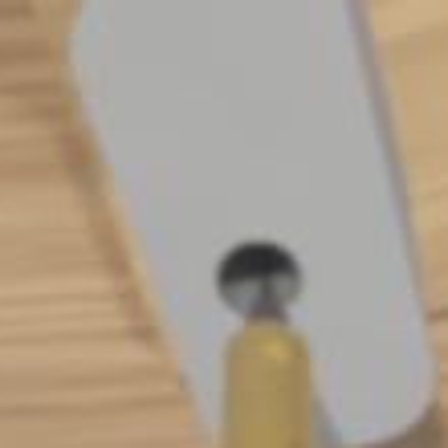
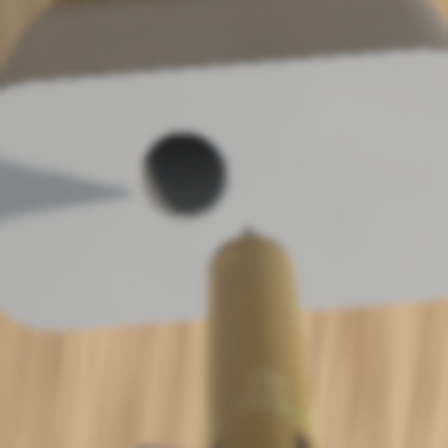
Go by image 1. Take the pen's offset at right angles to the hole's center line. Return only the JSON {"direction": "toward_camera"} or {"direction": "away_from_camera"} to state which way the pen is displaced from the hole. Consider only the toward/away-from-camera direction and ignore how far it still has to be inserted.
{"direction": "toward_camera"}

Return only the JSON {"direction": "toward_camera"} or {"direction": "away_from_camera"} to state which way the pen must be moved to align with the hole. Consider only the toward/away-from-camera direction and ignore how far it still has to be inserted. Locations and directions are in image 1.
{"direction": "away_from_camera"}

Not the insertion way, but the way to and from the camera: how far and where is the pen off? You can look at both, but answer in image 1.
8.4 mm too close to the camera

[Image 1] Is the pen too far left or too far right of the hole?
right
